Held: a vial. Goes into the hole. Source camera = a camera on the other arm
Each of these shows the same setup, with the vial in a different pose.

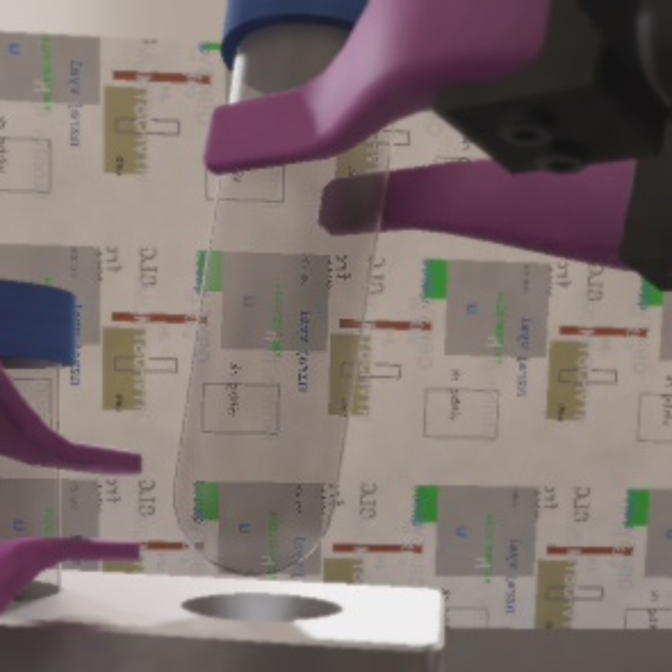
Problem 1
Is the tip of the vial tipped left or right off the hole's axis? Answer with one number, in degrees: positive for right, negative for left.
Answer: -8
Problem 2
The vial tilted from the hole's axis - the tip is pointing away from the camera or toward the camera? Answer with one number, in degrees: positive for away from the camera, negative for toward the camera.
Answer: -3
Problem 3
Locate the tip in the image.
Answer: (241, 574)
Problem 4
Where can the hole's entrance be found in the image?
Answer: (262, 605)
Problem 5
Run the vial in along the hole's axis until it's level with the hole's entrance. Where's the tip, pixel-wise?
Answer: (240, 608)
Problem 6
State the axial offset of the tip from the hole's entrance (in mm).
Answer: 5.6 mm

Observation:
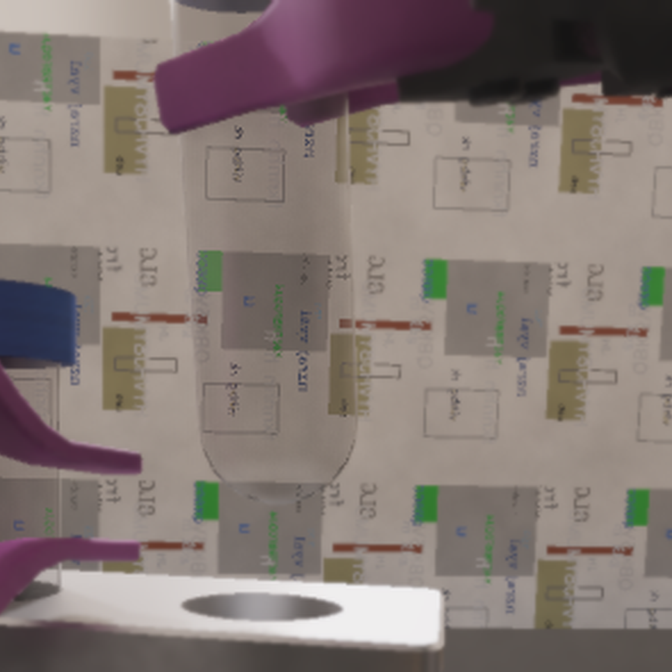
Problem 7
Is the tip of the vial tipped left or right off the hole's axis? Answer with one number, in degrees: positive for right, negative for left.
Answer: 4
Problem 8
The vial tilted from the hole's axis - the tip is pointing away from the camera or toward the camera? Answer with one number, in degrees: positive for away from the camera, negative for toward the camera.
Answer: 4
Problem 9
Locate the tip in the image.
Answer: (281, 502)
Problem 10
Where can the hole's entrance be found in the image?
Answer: (262, 605)
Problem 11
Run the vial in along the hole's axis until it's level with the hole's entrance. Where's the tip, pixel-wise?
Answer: (279, 602)
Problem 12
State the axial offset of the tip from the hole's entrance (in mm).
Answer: 16.9 mm

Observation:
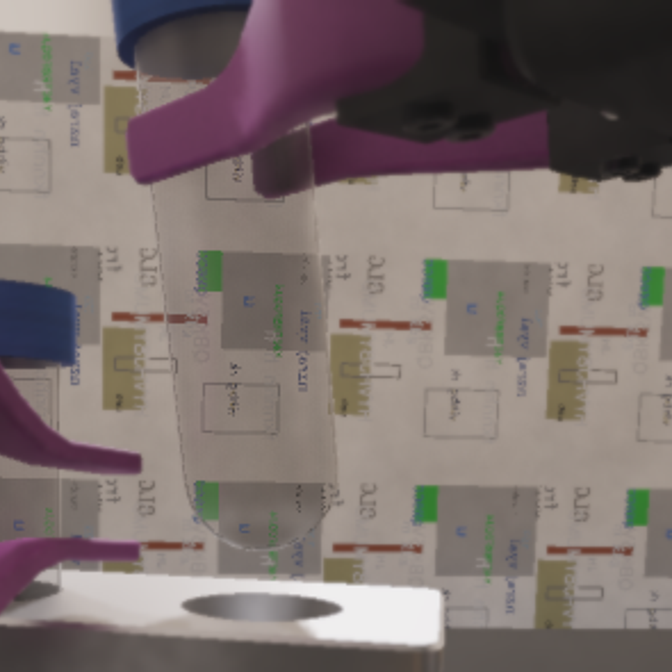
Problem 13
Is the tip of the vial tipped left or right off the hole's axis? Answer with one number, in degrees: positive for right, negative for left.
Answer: 7
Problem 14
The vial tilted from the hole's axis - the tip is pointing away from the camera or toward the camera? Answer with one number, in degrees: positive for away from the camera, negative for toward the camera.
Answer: 3
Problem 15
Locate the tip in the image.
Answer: (268, 548)
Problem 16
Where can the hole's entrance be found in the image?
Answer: (262, 605)
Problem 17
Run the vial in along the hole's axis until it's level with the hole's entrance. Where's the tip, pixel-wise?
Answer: (267, 599)
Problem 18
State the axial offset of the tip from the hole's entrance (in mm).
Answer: 8.7 mm

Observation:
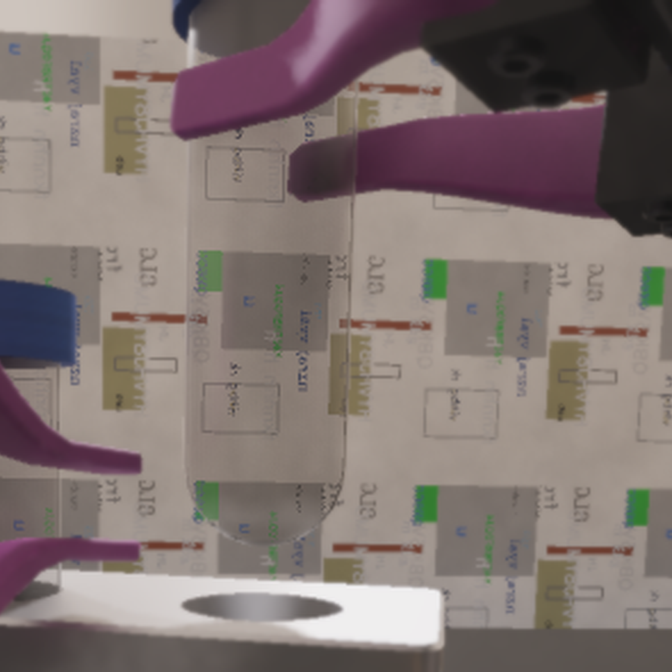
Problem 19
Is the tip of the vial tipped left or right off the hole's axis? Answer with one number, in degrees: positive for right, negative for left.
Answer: 0
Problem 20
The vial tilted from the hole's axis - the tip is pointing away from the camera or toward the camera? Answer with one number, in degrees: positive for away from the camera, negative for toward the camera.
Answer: 0
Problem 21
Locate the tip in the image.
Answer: (263, 544)
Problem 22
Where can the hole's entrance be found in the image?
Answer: (262, 605)
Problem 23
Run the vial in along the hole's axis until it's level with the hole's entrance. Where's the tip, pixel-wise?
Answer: (261, 606)
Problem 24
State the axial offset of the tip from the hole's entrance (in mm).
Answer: 10.1 mm

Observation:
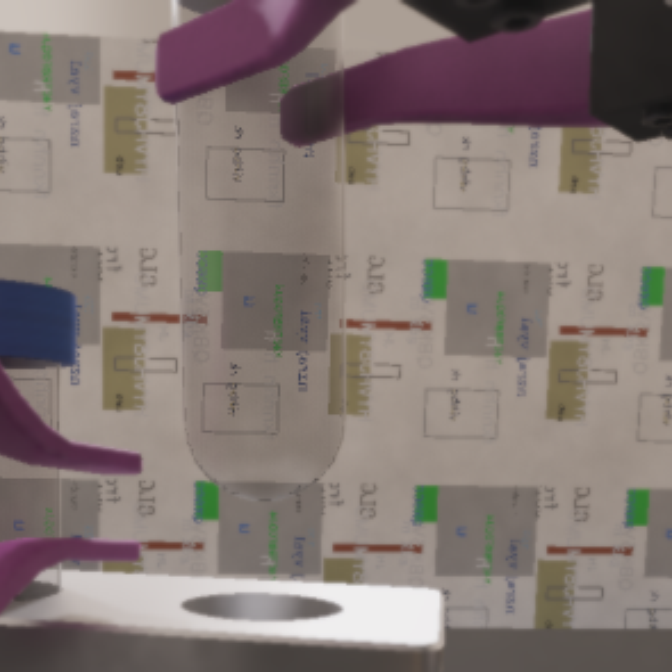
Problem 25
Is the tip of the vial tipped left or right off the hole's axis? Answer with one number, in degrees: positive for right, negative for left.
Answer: 2
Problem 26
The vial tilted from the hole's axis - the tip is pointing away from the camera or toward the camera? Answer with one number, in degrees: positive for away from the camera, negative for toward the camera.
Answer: 0
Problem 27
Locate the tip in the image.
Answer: (265, 499)
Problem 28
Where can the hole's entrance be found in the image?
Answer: (262, 605)
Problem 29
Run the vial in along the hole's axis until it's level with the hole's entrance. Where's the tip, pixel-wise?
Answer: (263, 606)
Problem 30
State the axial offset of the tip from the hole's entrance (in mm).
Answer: 17.4 mm

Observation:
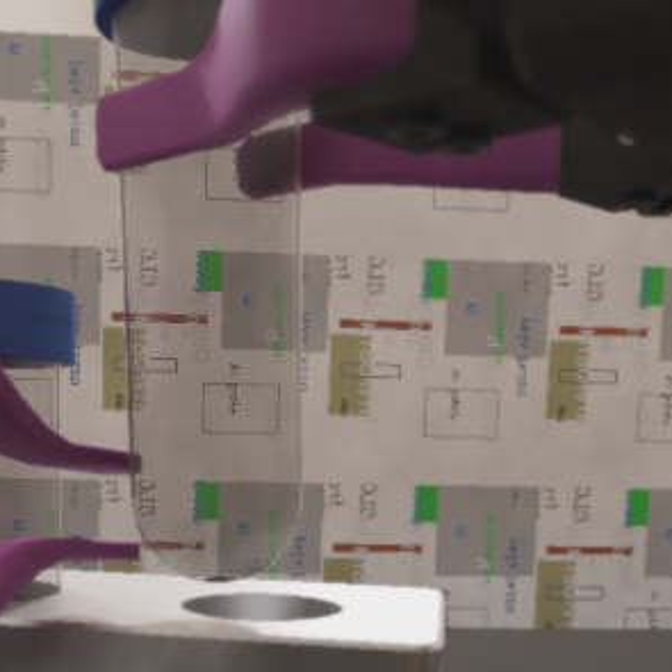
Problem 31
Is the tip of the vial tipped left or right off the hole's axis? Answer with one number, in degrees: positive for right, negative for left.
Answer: 2
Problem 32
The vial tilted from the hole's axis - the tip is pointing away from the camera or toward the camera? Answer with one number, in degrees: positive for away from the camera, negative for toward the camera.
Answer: 3
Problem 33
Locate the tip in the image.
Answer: (218, 580)
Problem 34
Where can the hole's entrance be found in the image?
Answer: (262, 605)
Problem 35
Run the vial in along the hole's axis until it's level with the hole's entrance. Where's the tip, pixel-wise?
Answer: (218, 613)
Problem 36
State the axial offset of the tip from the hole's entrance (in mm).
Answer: 5.3 mm

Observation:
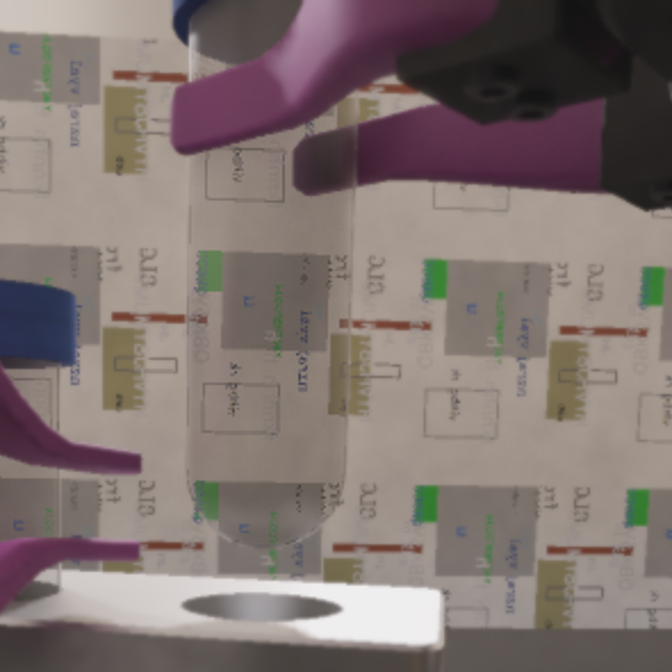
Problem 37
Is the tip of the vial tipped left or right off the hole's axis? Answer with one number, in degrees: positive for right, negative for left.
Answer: 0
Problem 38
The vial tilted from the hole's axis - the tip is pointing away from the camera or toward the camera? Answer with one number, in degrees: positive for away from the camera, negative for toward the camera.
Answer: 0
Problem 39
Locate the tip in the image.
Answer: (263, 547)
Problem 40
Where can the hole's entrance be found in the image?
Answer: (262, 605)
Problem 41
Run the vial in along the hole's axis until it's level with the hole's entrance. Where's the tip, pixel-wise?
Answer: (262, 605)
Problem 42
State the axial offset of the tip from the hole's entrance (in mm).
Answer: 9.7 mm

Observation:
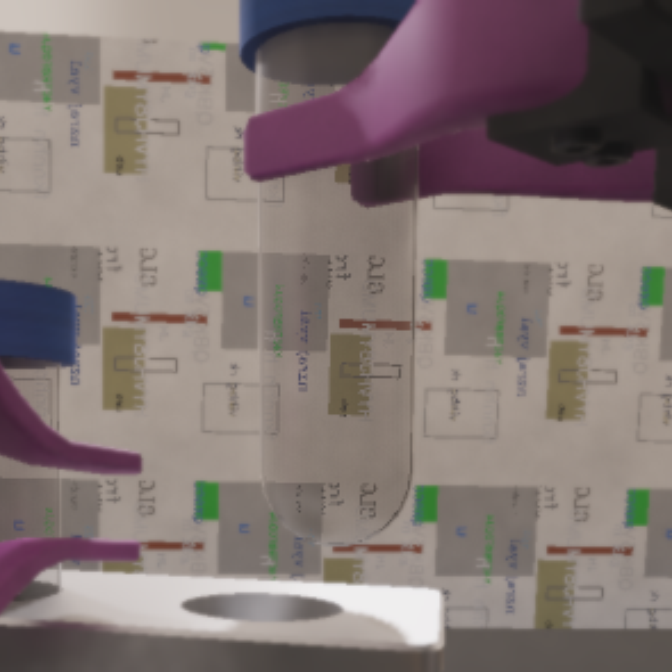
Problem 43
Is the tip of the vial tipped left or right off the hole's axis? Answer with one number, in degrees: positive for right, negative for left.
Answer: 2
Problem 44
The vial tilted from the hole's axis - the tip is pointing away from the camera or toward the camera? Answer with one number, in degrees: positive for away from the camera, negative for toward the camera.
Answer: 3
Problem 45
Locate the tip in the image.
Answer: (336, 544)
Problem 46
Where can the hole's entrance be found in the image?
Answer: (262, 605)
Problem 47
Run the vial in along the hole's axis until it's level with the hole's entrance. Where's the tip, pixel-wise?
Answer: (334, 596)
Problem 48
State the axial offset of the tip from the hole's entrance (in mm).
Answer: 9.1 mm
